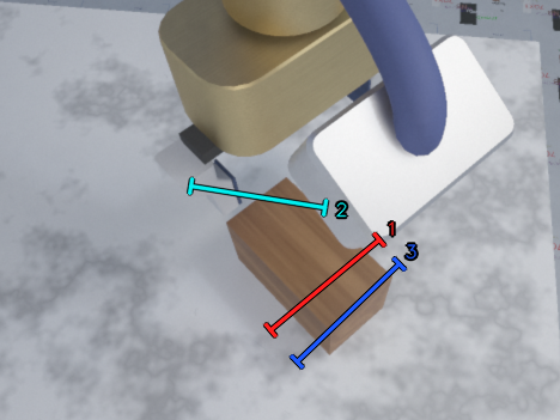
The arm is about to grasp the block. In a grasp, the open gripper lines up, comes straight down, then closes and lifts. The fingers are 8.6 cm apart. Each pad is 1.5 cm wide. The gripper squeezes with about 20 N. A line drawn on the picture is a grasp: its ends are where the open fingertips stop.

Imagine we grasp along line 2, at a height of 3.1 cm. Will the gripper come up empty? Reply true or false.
true
